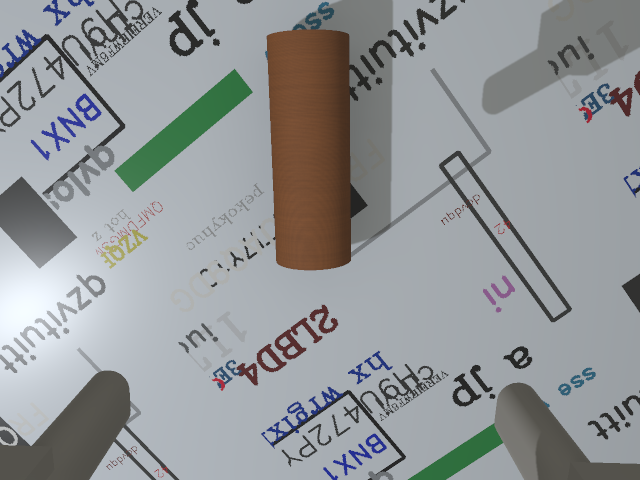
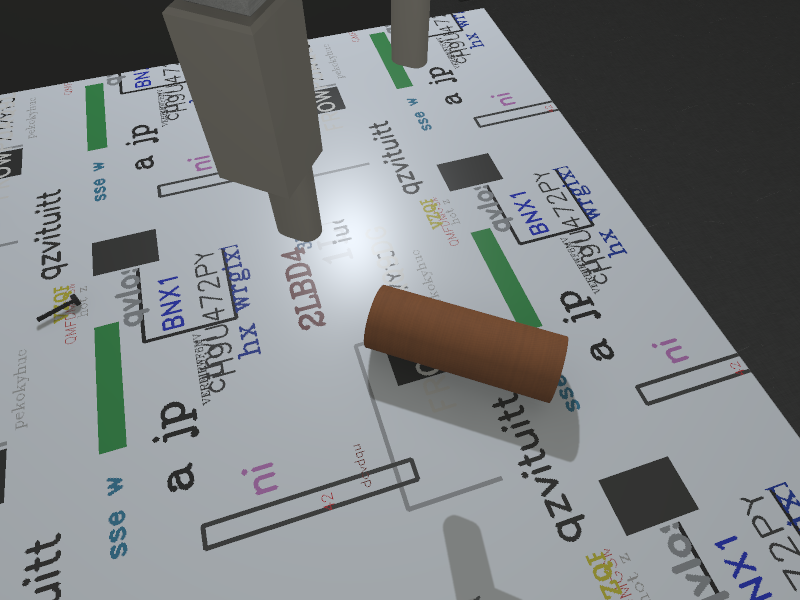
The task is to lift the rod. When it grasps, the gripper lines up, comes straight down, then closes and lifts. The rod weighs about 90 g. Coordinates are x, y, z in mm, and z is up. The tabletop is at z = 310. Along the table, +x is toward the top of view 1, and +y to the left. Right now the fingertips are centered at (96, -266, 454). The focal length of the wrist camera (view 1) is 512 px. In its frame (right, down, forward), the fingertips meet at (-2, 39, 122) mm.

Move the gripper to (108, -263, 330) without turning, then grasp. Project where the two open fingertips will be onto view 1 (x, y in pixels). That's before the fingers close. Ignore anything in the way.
(219, 234) and (404, 240)

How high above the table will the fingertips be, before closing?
20 mm

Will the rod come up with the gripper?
Yes.
